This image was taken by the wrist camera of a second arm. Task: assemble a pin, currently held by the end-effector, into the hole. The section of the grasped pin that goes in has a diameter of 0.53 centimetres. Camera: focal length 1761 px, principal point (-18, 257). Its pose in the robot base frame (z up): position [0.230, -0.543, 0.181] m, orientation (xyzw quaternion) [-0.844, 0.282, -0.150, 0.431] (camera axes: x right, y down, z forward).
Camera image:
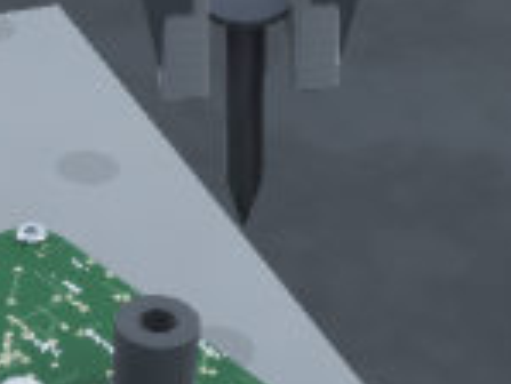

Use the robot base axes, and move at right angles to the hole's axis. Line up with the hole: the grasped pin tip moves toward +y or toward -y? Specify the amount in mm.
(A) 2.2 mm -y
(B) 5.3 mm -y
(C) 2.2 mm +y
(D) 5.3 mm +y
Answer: D

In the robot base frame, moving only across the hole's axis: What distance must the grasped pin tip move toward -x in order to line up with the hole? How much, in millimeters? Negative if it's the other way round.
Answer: 10.4

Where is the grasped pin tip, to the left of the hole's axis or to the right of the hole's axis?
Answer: right

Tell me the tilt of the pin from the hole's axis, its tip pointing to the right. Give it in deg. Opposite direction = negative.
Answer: 4.9

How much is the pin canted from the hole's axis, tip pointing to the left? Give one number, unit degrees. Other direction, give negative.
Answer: -4.9

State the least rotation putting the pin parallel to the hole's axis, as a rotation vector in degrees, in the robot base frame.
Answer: [3, 4, 0]

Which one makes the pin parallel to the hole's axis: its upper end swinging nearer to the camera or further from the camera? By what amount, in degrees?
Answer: 0.9° further

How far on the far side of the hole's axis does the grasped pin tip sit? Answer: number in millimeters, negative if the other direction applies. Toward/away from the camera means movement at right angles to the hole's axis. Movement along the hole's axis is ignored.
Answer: 3.9

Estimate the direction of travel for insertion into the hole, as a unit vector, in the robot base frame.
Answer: [0.00, 0.00, -1.00]

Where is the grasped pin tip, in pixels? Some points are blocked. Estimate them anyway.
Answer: (243, 223)

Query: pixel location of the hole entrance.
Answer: (157, 320)

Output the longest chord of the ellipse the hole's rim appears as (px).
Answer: 39

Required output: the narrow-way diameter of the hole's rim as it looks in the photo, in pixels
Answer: 24

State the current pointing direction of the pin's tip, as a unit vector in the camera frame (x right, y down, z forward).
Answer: [0.08, 0.81, 0.58]

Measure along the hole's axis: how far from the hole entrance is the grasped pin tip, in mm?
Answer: 16.5 mm

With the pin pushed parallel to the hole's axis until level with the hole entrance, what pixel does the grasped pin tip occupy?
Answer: (233, 313)
